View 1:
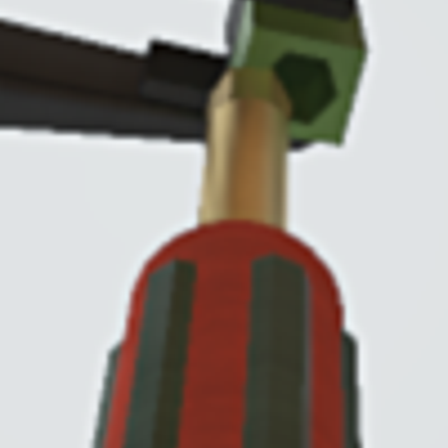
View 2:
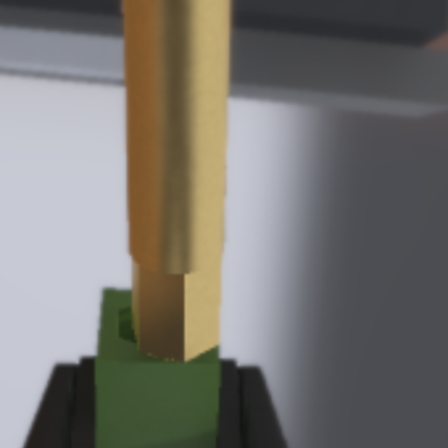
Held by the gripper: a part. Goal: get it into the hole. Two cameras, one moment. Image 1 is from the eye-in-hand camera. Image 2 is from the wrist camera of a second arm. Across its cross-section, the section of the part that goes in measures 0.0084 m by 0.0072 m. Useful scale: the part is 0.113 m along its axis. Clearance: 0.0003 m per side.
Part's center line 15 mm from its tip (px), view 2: (176, 197)
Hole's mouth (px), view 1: (298, 88)
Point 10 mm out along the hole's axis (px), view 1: (302, 127)
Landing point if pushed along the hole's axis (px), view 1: (249, 92)
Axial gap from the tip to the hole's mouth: 1.7 mm
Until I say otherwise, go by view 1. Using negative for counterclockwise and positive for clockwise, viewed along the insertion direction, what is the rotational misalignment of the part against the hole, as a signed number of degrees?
-10°
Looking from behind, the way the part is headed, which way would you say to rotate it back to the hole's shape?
Clockwise.
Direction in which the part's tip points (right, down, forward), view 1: [0.07, -0.41, 0.91]
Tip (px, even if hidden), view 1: (250, 98)
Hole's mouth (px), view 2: (158, 323)
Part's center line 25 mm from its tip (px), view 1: (244, 199)
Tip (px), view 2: (175, 338)
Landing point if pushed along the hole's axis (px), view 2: (175, 353)
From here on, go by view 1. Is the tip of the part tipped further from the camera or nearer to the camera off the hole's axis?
Further
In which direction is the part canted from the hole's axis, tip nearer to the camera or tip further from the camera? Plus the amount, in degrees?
2° further
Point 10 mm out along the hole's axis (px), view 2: (160, 232)
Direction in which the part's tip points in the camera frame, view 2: [0.01, 0.90, 0.44]
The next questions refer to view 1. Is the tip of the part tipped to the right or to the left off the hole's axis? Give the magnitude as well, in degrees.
3° right
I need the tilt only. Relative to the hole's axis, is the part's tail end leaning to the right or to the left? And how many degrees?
3° left
